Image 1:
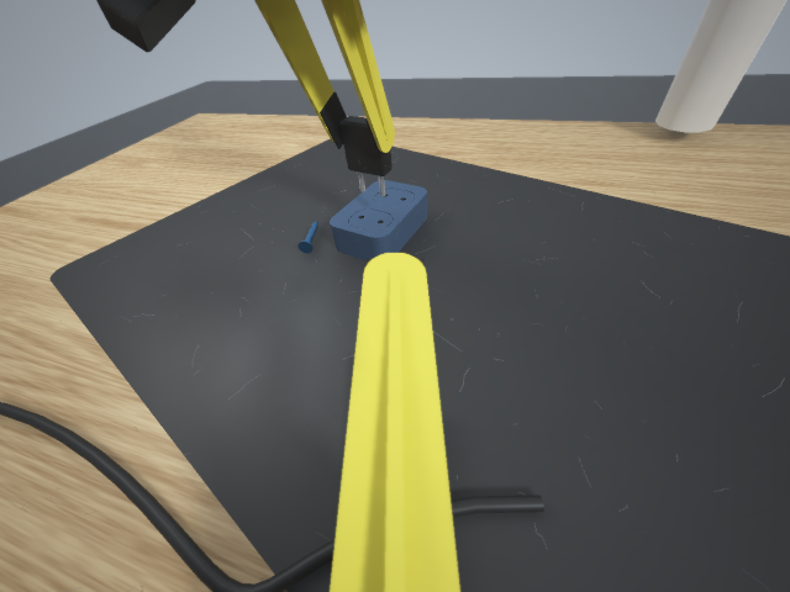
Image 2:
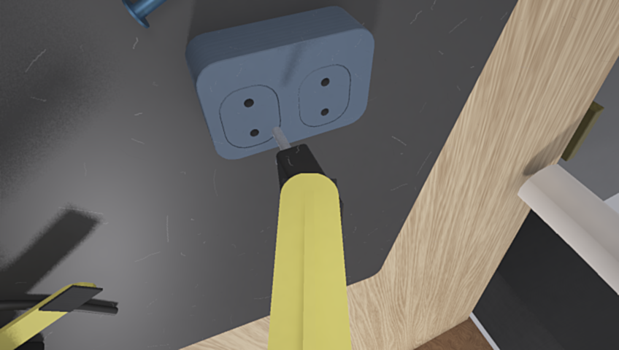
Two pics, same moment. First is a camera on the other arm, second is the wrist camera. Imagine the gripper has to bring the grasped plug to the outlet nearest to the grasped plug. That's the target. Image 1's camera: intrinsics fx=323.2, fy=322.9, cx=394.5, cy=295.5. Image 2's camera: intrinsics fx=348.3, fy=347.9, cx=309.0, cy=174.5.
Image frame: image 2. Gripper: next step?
Move the grasped plug 5 mm to the left and 3 mm nearer to the camera. Then guide it straight in.
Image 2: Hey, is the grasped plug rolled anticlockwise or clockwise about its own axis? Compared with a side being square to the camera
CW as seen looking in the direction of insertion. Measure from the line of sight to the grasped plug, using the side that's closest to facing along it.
clockwise
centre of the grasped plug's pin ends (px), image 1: [373, 193]
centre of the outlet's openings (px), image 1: [370, 219]
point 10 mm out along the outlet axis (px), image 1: [369, 208]
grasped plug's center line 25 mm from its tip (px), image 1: [368, 162]
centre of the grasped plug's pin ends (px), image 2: [277, 145]
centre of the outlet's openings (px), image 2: [251, 118]
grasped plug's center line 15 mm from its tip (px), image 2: [289, 166]
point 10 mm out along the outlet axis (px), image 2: [258, 130]
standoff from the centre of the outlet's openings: 21 mm
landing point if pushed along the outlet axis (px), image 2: [262, 118]
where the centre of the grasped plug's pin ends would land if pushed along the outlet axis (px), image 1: [376, 216]
